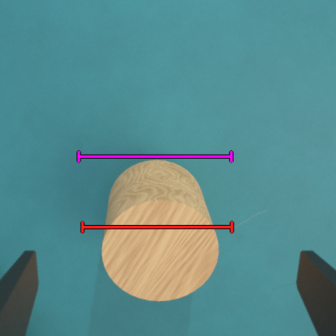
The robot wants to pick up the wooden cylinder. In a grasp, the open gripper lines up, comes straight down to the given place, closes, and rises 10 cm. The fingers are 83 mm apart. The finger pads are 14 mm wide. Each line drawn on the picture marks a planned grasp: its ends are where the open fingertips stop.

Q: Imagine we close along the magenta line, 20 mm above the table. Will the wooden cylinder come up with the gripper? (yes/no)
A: no
